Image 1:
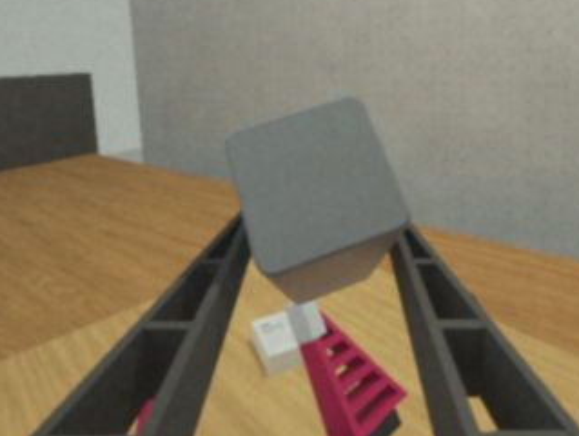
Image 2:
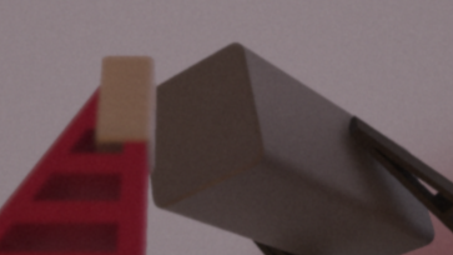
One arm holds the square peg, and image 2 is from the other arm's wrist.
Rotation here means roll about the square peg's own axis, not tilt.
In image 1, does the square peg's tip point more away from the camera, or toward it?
Away
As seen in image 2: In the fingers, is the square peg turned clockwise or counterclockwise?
Clockwise
